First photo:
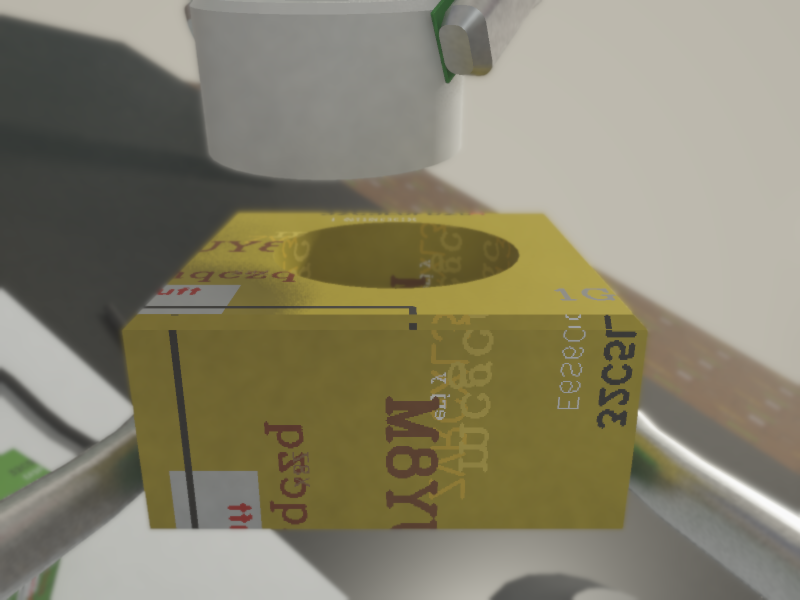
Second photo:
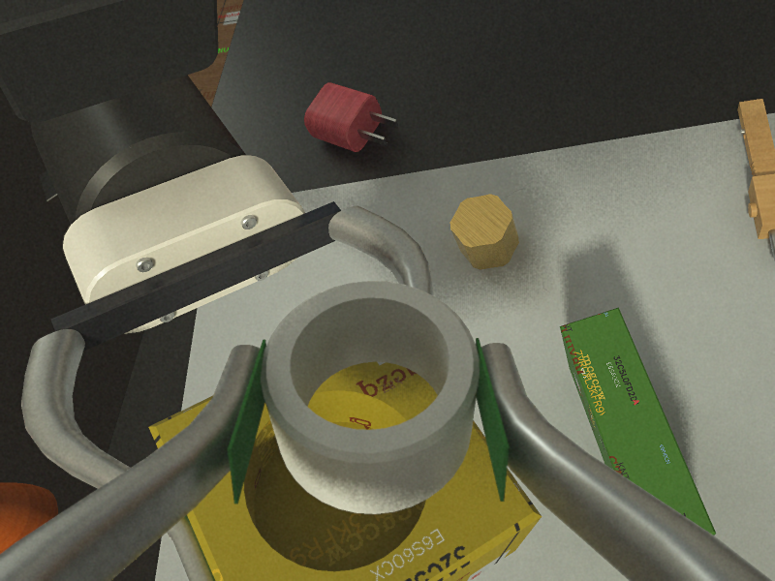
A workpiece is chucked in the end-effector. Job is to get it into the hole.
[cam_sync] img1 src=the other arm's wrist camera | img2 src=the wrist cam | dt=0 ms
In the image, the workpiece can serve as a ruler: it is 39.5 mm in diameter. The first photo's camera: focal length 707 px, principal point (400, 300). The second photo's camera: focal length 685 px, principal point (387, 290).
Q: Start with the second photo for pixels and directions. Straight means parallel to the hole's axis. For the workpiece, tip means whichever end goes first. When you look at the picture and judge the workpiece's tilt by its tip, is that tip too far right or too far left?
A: The tip is too far right.
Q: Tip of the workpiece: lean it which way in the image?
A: Left
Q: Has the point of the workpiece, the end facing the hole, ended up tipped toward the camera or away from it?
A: Toward the camera
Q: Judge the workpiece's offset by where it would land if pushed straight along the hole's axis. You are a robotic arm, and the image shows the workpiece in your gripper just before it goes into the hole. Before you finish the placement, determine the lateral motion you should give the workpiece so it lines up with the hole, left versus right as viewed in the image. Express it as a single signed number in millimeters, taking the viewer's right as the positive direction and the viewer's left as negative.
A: -7.9 mm
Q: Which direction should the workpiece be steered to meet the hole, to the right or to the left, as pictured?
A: It should be steered to the left.
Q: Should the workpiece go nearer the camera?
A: Yes
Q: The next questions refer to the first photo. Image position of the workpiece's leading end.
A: (336, 143)
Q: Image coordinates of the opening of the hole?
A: (396, 249)
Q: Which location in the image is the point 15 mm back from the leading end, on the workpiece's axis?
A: (332, 42)
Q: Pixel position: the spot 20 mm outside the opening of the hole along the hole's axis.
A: (396, 126)
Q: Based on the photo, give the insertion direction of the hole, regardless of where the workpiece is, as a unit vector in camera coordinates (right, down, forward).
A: [0.00, 0.94, 0.33]
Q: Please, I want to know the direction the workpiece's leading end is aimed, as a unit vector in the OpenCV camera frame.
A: [0.00, 0.89, 0.45]
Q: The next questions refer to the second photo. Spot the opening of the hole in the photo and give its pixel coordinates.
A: (336, 474)
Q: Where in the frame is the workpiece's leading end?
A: (374, 419)
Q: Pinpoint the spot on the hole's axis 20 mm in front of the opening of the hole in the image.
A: (334, 439)
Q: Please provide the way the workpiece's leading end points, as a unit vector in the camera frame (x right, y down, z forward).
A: [0.02, 0.65, 0.76]
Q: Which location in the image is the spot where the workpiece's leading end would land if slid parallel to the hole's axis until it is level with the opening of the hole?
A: (372, 451)
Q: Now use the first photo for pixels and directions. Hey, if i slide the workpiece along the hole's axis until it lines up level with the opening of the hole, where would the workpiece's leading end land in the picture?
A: (339, 250)
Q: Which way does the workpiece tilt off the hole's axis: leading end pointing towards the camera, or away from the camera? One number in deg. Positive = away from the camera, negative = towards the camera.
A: +7.3
